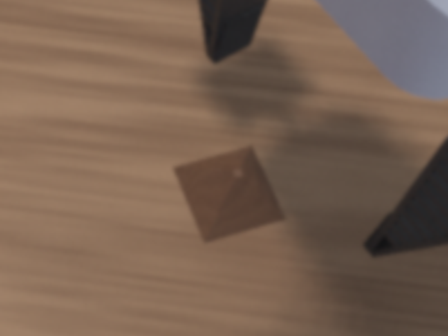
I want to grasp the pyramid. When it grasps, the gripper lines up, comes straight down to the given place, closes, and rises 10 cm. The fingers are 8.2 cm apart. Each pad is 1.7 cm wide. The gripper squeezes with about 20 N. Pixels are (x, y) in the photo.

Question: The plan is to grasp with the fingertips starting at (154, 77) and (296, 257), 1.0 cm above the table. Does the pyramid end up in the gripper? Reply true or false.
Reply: false
